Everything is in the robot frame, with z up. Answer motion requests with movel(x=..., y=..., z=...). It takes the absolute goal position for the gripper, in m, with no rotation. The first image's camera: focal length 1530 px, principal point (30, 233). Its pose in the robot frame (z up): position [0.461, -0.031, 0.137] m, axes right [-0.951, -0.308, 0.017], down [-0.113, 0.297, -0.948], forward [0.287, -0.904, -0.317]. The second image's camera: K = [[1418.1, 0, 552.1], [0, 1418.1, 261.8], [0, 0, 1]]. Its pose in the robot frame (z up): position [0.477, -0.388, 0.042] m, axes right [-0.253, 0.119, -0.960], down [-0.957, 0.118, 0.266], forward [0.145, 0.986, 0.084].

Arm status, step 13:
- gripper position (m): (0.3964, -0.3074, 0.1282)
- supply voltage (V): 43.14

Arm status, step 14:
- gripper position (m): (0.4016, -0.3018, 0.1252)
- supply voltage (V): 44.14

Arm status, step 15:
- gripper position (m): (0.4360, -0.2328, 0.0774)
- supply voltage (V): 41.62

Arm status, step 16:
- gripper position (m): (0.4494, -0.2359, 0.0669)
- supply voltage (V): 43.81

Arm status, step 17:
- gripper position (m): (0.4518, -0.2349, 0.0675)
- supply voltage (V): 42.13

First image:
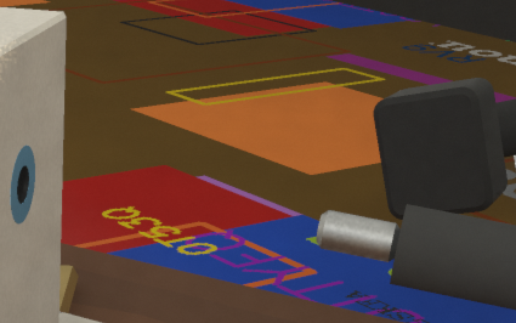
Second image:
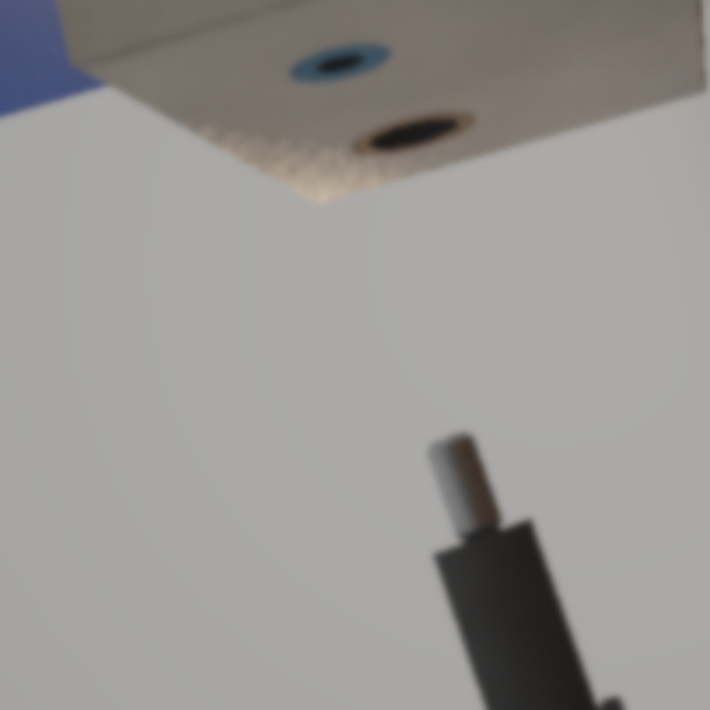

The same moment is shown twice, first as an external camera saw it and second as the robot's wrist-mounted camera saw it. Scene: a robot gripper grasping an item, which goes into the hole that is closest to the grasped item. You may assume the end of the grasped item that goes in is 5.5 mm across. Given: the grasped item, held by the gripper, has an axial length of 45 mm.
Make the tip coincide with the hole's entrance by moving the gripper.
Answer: movel(x=0.4953, y=-0.2349, z=0.0691)
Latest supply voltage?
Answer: 42.13 V
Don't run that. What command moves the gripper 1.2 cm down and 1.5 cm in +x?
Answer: movel(x=0.4668, y=-0.2349, z=0.0555)
